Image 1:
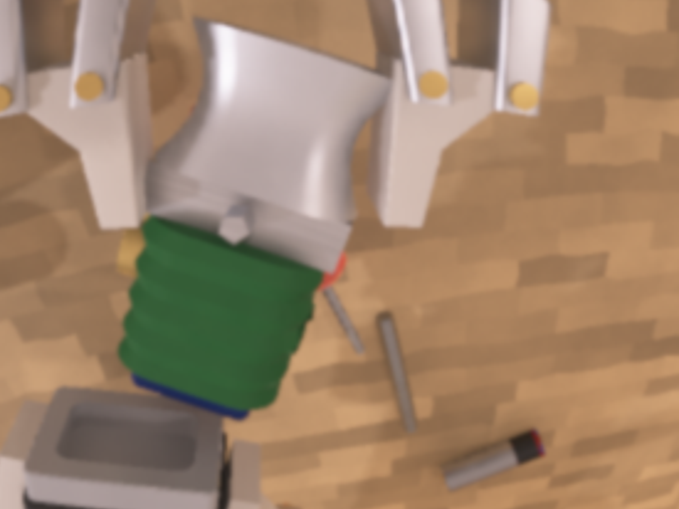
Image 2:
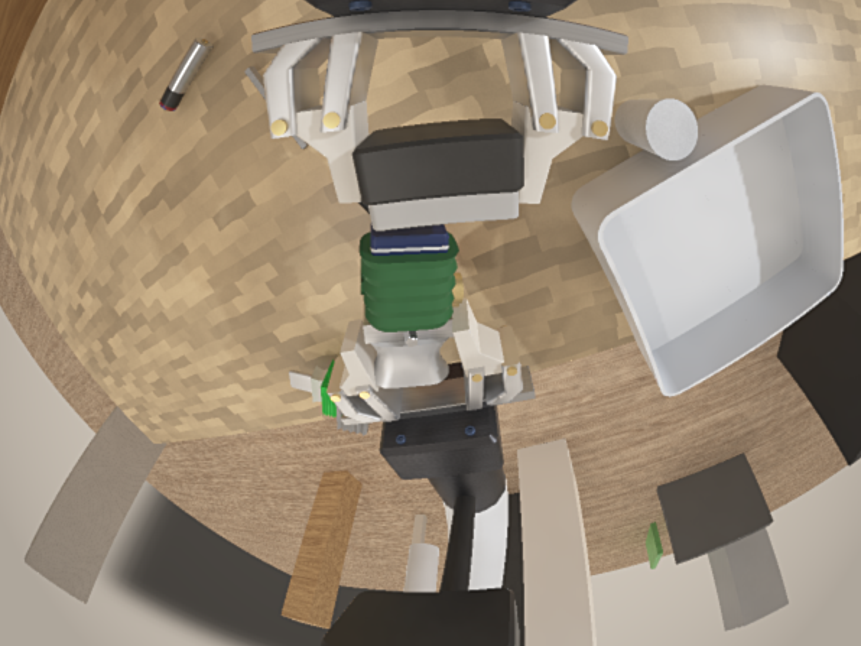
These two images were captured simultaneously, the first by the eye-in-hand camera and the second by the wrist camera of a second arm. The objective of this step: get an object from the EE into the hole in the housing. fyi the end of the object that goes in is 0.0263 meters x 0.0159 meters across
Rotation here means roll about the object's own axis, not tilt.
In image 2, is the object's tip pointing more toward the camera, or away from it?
toward

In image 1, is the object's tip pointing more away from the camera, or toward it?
away

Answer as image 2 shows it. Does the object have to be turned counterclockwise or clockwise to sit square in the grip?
clockwise
